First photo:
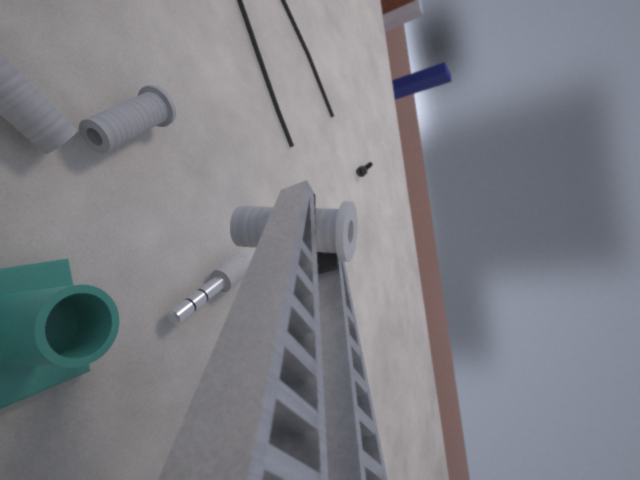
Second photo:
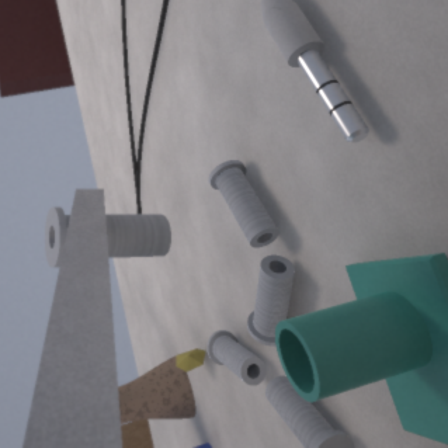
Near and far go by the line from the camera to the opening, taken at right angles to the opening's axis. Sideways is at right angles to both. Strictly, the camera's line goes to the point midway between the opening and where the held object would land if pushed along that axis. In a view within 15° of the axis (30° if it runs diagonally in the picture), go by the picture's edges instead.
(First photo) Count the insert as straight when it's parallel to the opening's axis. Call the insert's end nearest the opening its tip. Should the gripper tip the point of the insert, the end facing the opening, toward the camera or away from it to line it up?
Away from it
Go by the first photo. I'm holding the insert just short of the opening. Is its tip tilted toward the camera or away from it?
Toward the camera.
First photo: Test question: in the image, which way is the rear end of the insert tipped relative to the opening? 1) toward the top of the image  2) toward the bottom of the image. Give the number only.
2
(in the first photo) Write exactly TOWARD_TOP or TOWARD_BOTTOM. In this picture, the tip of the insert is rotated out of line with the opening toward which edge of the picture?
TOWARD_TOP
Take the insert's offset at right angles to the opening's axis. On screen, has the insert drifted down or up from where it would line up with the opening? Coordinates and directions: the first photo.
Up
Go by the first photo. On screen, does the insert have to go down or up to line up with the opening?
Down
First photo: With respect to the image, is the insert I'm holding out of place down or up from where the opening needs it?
up
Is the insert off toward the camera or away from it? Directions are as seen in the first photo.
away
